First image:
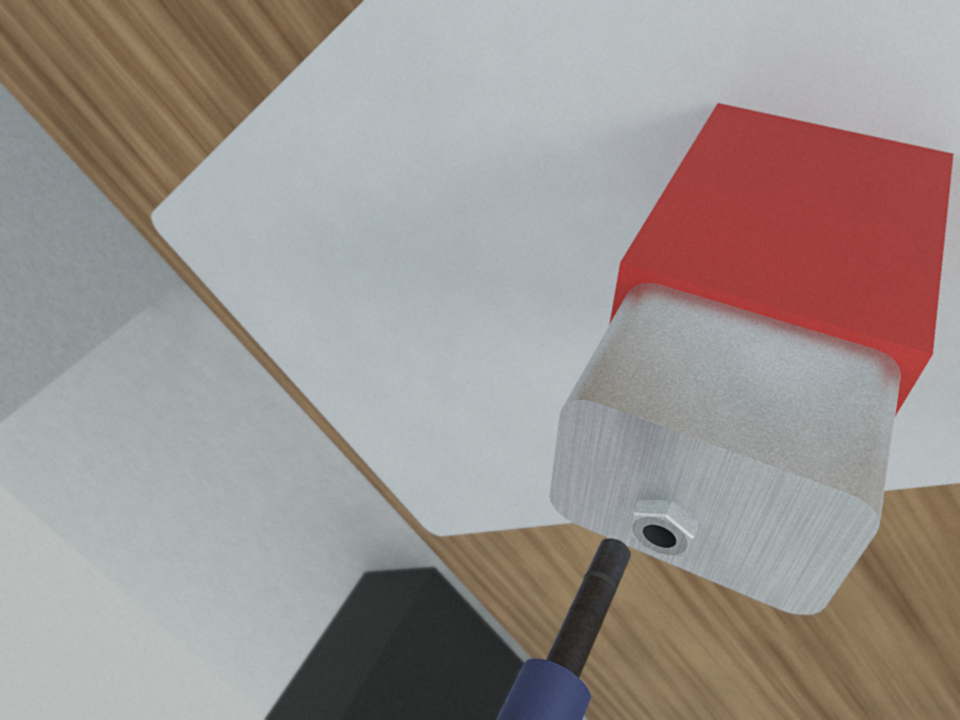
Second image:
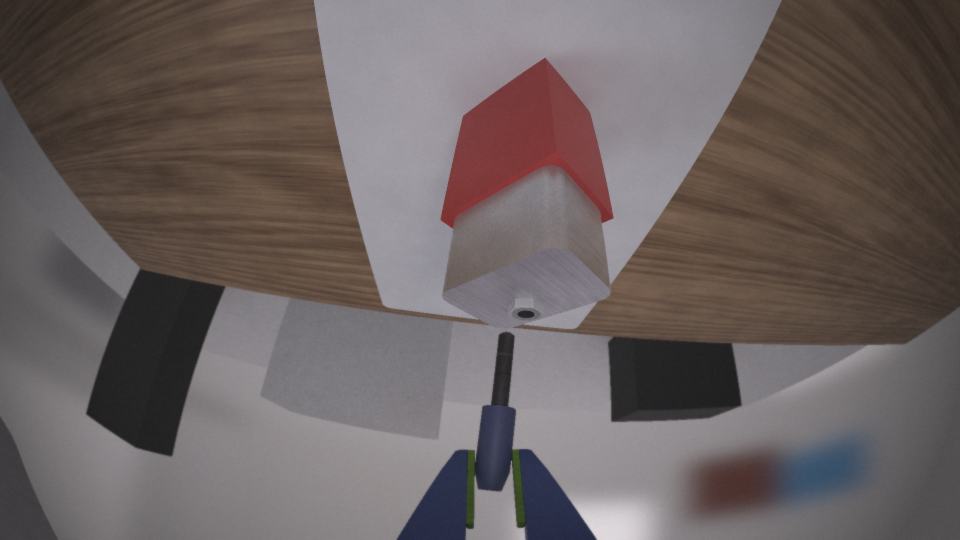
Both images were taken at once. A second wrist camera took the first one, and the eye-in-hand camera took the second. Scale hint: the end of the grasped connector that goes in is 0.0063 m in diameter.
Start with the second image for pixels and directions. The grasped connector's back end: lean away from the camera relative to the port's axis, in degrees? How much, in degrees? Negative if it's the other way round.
-1
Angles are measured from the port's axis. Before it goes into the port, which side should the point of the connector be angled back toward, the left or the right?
It should be angled back toward the left.
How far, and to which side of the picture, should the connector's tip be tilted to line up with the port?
2° to the left
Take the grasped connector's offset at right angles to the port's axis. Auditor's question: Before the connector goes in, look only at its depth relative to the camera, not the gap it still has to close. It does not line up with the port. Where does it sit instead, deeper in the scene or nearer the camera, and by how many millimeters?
Deeper in the scene, 2 mm
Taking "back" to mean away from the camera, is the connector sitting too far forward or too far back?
too far back
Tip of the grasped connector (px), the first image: x=616, y=546
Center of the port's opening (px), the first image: x=659, y=536
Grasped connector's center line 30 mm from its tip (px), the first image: x=556, y=682
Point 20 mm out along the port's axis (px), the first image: x=627, y=620
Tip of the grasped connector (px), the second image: x=506, y=334
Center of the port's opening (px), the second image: x=525, y=314
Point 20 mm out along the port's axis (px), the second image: x=524, y=362
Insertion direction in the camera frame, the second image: [0.09, -0.84, 0.54]
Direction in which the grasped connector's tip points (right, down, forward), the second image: [0.12, -0.82, 0.56]
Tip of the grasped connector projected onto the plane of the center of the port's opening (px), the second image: x=507, y=315
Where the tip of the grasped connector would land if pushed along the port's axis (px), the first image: x=630, y=514
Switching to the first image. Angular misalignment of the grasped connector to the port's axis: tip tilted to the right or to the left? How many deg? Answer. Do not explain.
Right, 1°
